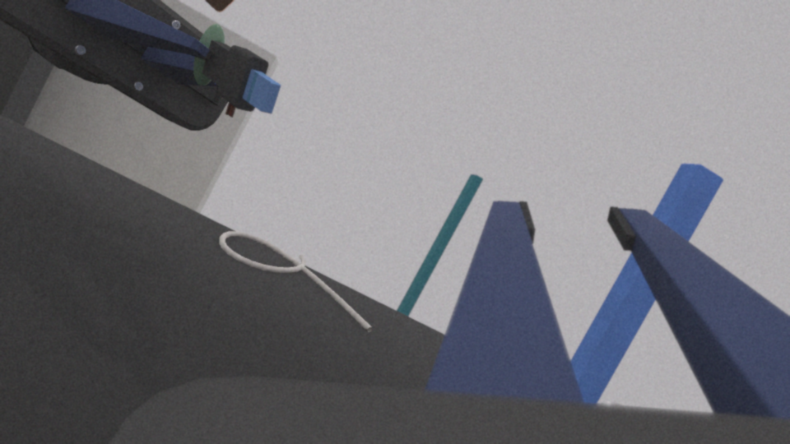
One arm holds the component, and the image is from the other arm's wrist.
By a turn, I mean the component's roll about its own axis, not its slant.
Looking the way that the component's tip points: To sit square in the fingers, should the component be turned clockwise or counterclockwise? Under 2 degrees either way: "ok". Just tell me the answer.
counterclockwise
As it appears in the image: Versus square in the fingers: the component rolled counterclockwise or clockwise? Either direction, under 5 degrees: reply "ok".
counterclockwise
